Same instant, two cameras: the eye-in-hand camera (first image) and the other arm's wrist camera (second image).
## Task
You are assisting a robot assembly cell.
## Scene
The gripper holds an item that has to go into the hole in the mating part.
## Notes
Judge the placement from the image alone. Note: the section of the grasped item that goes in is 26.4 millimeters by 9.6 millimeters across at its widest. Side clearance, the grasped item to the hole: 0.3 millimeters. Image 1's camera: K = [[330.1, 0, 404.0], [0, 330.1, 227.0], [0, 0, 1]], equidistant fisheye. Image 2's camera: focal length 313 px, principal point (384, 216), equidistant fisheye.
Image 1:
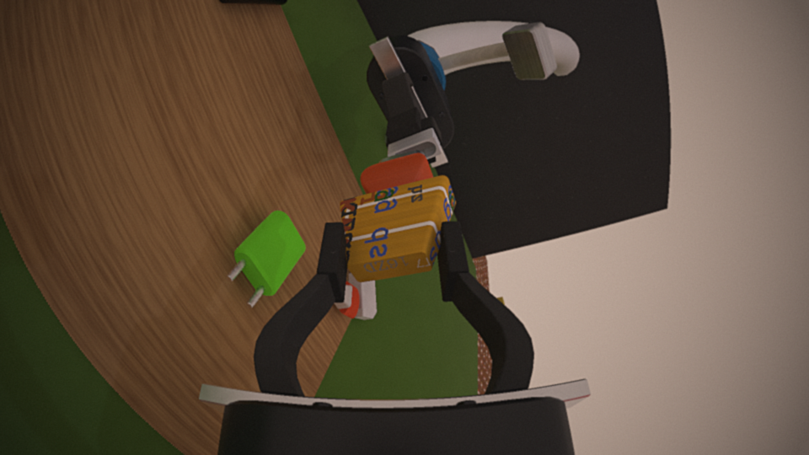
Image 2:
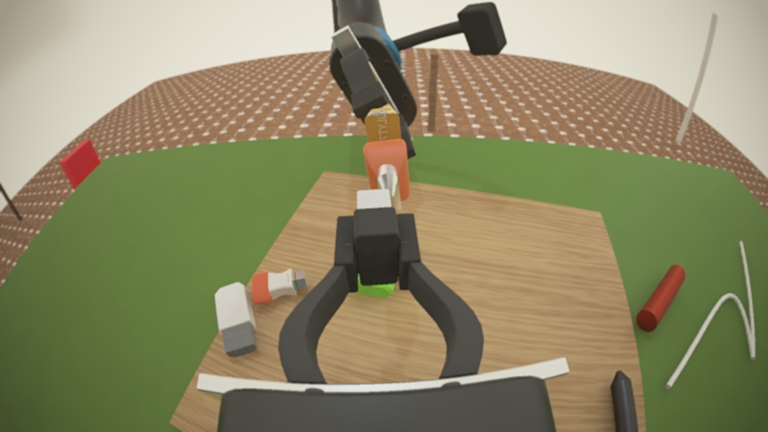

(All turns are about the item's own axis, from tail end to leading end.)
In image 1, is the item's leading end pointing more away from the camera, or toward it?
away

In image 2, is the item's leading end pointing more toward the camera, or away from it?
toward

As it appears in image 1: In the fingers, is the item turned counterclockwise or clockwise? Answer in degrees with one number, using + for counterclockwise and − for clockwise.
20

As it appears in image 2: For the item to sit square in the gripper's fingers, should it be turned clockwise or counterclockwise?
counterclockwise
